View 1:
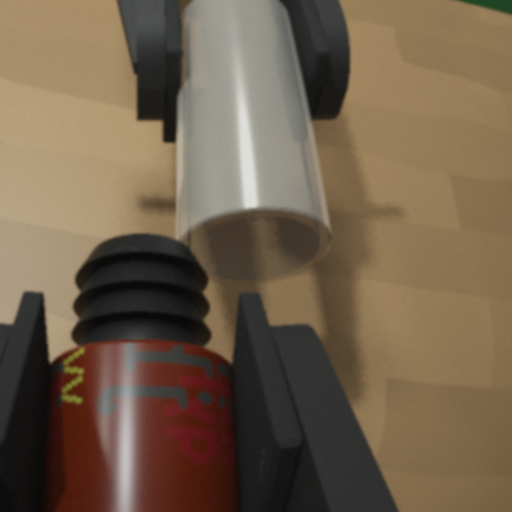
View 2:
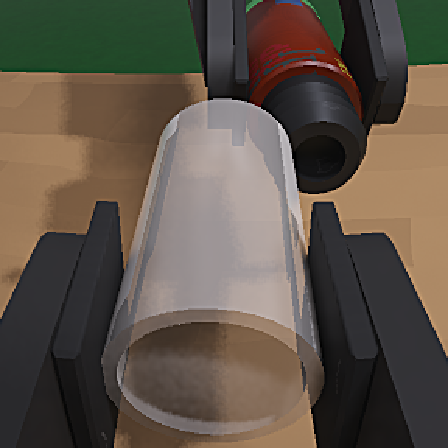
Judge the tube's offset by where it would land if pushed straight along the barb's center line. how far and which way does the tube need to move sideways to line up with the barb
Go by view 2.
15 mm right
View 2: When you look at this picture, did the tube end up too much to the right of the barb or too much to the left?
left
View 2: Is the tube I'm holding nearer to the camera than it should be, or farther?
It's nearer than it should be.
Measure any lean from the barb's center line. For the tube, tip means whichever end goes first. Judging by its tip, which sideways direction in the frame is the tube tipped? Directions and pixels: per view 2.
Right
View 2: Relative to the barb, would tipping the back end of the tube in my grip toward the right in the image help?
Yes
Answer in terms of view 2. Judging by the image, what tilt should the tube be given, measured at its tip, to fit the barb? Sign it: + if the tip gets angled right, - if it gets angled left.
-2°
